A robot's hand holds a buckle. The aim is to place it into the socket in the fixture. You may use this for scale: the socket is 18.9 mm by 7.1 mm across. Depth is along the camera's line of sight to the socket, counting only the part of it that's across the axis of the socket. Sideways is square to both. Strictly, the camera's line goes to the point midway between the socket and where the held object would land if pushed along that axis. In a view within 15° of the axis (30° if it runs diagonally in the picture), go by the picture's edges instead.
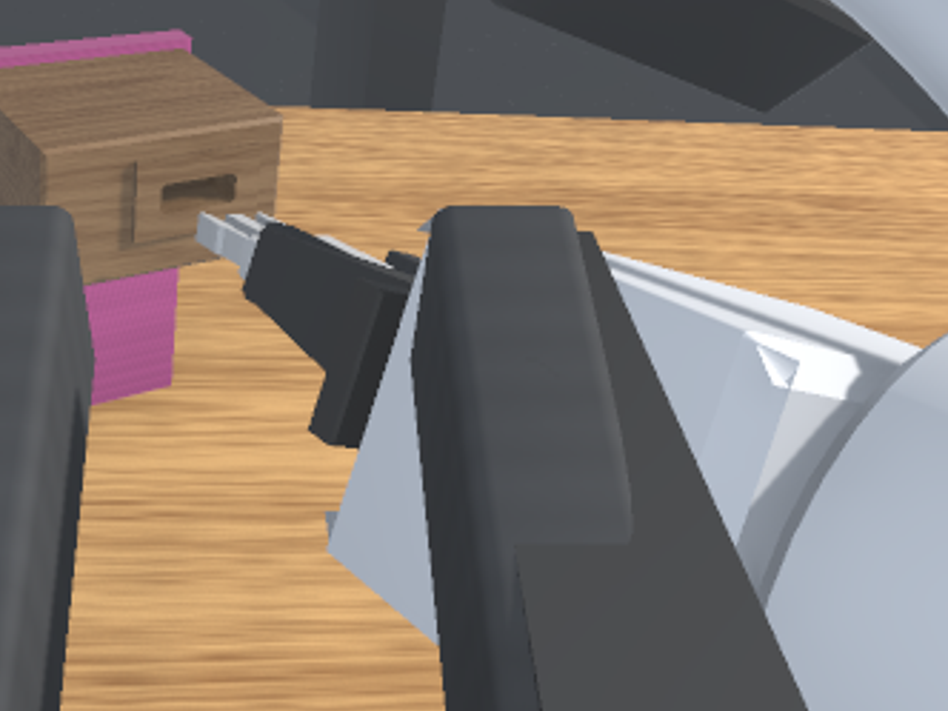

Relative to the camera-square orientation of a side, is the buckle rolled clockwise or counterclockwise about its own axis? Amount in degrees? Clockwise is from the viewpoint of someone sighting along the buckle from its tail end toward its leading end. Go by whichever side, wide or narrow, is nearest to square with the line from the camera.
counterclockwise, 24°

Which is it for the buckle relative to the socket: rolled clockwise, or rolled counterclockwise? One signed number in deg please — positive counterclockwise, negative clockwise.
-10

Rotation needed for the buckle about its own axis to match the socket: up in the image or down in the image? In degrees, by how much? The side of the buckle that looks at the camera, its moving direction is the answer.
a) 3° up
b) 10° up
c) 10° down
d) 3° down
c

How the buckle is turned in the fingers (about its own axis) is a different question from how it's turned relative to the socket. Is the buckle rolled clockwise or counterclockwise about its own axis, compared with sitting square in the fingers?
counterclockwise

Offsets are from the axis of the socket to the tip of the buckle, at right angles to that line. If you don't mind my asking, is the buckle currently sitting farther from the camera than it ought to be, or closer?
farther

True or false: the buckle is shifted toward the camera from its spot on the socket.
False

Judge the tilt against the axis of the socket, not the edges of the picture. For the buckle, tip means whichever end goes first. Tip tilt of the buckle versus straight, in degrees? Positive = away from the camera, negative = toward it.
+6°

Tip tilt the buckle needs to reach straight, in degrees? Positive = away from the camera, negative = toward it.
-6°
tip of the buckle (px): (229, 227)
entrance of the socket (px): (198, 193)
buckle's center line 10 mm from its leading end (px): (253, 239)
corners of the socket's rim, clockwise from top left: (161, 185), (236, 172), (234, 201), (160, 214)
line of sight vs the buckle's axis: 34°
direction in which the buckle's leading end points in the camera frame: [-0.51, -0.21, 0.83]
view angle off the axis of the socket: 38°
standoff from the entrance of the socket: 12.4 mm
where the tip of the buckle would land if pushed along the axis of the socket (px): (202, 204)
